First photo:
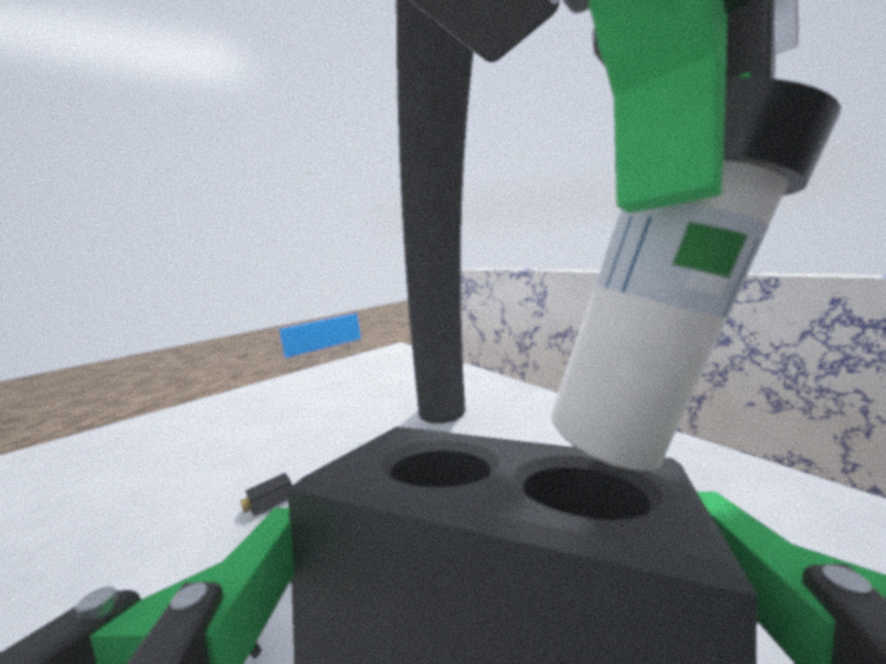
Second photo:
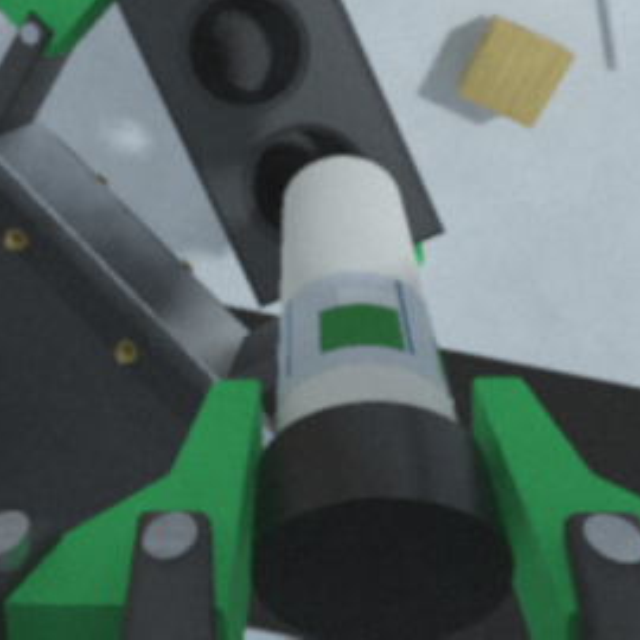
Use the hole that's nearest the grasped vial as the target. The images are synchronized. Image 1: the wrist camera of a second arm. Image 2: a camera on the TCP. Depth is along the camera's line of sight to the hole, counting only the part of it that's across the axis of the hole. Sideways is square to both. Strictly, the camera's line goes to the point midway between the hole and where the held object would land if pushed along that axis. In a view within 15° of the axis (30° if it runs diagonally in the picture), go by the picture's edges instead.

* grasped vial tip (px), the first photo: (601, 439)
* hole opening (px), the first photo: (583, 481)
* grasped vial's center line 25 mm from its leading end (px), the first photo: (645, 328)
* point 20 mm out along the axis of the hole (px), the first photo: (582, 383)
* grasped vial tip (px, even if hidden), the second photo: (341, 202)
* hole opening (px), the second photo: (306, 188)
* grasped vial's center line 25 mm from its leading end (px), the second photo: (351, 299)
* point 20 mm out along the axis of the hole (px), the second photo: (304, 220)
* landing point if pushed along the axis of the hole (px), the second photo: (340, 192)
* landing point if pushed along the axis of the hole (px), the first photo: (601, 472)
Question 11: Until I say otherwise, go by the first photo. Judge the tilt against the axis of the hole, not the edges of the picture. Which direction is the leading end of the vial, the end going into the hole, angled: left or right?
left
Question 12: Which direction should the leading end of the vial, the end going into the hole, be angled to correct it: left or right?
right
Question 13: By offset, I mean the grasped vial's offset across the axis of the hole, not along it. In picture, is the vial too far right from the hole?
Yes
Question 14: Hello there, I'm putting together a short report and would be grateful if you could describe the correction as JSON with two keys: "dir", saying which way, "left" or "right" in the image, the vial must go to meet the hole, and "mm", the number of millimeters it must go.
{"dir": "left", "mm": 3.7}
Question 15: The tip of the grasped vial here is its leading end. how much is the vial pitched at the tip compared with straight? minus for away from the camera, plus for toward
-7°
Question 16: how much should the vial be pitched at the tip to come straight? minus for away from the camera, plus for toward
+7°
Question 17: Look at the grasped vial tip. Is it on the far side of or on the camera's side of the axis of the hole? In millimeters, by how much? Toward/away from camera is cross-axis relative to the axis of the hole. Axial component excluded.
6.0 mm to the far side
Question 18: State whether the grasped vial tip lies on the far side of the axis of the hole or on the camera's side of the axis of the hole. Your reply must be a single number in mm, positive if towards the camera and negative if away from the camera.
-6.0
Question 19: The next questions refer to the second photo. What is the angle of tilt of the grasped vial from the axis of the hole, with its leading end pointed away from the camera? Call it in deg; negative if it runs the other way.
-19
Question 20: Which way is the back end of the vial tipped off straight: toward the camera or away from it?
The back end is tipped away from the camera.
